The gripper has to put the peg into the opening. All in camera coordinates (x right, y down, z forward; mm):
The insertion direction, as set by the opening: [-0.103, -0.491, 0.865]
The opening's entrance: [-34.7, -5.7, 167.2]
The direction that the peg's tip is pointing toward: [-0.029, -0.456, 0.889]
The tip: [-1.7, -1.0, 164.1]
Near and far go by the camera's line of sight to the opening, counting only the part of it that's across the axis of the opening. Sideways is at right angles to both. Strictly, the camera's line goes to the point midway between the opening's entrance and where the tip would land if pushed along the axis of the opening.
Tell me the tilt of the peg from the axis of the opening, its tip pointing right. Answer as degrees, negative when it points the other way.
4.3
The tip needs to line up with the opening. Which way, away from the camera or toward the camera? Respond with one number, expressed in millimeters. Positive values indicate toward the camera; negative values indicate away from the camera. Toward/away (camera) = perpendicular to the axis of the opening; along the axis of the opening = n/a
1.3
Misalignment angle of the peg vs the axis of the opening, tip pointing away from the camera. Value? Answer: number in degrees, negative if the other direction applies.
2.3
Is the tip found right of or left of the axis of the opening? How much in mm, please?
right, 32.4 mm
